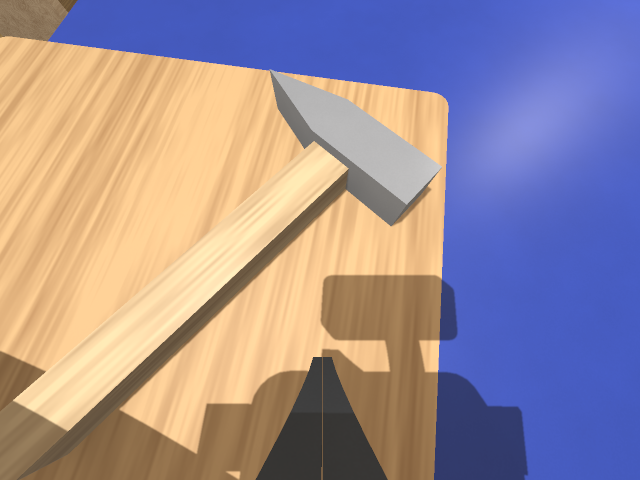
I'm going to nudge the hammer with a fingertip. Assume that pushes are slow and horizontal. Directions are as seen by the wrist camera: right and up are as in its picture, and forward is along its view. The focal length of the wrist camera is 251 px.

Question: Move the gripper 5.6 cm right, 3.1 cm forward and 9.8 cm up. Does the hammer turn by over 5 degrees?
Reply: Yes.

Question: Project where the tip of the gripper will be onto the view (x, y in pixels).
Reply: (425, 160)

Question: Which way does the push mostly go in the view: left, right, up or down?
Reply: up

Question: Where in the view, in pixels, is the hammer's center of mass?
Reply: (338, 162)

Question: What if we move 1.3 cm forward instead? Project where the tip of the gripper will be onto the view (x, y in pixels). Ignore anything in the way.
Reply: (322, 357)

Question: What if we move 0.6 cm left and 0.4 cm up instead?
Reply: (307, 362)
